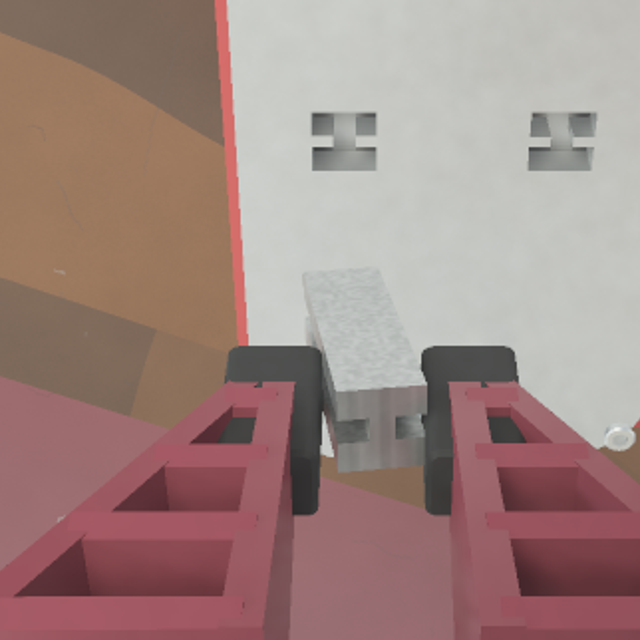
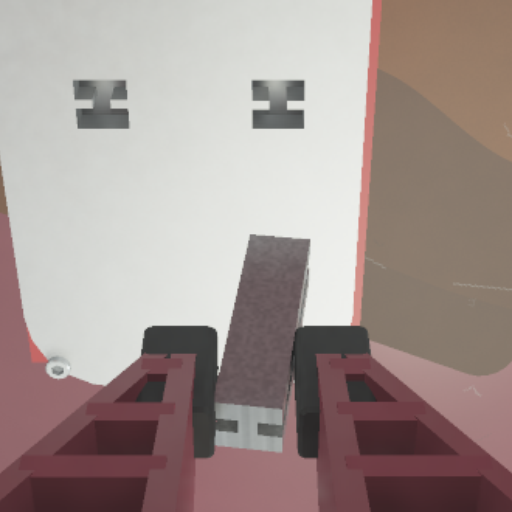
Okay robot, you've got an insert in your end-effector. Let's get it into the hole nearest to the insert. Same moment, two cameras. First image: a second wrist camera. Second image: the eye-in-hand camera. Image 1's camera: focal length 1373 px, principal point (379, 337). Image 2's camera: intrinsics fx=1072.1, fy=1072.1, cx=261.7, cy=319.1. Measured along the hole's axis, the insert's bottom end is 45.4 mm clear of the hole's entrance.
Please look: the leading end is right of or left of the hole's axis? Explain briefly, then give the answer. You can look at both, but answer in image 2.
Leading end at (280, 259), hole at (278, 104)
Gap along the axis ≈ 45.4 mm
Pushed straight in, it lands at (275, 121)
Its miss has a component of 3.6 px left
Scale that way ≈ 5.79 px/mm
Offset = 3.6 / 5.79 = 0.6 mm
Answer: Left
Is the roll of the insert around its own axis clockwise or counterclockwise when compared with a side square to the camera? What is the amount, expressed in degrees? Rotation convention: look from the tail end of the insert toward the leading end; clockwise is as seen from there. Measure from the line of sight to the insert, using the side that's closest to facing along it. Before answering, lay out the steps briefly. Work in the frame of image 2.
Across its leading end, its midline runs from (250, 256) to (309, 261)
Square to the camera, that would run from (250, 253) to (309, 264)
So it's rolled about 8° counterclockwise
Answer: Counterclockwise, 8°
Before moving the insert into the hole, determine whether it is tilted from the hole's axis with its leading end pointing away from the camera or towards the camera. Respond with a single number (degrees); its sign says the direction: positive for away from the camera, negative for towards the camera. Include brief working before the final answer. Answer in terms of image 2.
If it were straight, the insert would be seen about 32° from end-on
It's seen about 43° from end-on
Its tail end leans 43 - 32 = 11° away from the camera, so its leading end points towards the camera
Answer: -11
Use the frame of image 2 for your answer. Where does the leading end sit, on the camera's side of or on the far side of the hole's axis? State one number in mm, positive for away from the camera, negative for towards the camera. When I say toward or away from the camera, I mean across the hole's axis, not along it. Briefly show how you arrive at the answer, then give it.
Image 2: leading end at (280, 259), hole at (278, 104)
Image 1: leading end at (341, 304), hole at (344, 141)
Let g be the gap along the axis, d the offset away from image 2's camera, and s the offset to the right in image 2
s ≈ -0.6 mm
In image 2 it looks 21.0 mm out along the axis: 0.4 g + 0.92 d = 21.0
In image 1 it looks 17.8 mm out along the axis: 0.45 g - 0.89 d + 0.08 s = 17.8
Solving: g = 45.6 mm, d = 3.0 mm
Answer: 3.0
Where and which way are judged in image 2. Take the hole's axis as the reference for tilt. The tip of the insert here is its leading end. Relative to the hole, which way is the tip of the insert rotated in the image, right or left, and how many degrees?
Right, 9 degrees
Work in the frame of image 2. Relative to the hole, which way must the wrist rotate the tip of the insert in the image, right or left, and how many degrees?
Left, 9 degrees
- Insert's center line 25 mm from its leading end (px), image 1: (374, 404)
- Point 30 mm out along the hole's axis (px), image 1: (340, 254)
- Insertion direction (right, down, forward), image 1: [-0.01, -0.57, 0.82]
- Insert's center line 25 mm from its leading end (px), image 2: (254, 396)
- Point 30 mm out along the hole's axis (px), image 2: (281, 187)
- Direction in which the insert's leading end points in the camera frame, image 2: [0.14, -0.71, 0.69]
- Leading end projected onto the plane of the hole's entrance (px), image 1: (347, 121)
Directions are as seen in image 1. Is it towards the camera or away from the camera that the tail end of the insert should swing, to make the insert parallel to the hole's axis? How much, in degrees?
Away, 11°
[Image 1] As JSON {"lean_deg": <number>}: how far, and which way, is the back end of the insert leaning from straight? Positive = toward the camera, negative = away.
{"lean_deg": 11}
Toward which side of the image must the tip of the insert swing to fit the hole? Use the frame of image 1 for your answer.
Right
